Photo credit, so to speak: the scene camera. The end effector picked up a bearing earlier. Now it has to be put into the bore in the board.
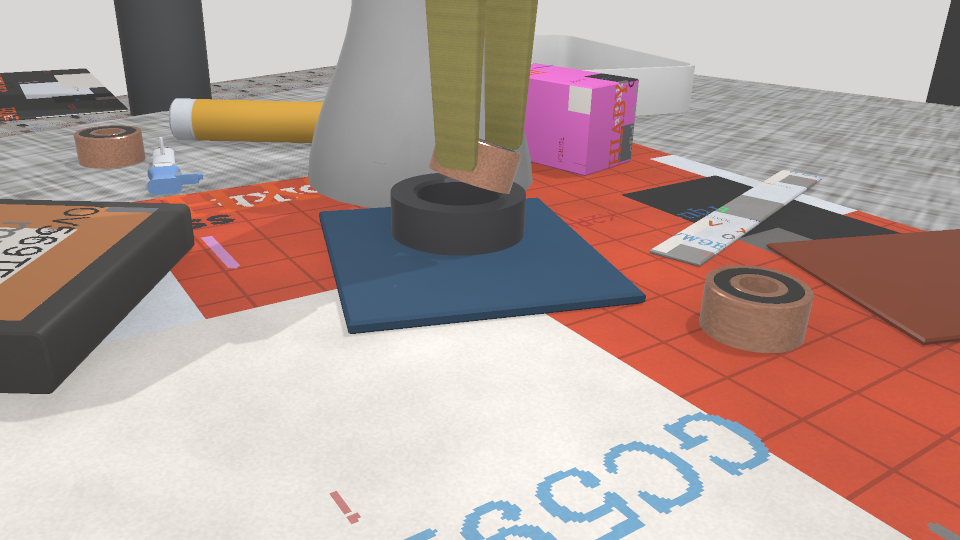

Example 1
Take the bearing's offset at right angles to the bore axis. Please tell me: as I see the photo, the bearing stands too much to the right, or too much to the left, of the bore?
Too much to the right

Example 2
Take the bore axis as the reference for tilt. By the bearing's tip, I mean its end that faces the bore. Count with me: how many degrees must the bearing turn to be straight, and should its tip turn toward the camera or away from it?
11 degrees, away from the camera.

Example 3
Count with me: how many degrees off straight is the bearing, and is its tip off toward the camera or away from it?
11 degrees, toward the camera.

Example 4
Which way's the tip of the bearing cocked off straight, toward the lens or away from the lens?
Toward

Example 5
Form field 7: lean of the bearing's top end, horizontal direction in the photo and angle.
Right, 17°

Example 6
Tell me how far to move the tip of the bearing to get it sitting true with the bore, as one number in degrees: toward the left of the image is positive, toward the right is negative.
-17°

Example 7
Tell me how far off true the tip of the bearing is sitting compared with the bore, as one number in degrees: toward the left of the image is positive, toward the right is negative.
17°

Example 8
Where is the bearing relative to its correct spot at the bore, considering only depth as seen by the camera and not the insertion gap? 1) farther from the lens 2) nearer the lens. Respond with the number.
2

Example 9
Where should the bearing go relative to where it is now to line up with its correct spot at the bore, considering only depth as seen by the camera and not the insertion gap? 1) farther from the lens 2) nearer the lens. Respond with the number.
1

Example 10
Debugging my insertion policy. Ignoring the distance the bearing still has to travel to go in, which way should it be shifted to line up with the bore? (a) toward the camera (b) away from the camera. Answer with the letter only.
b
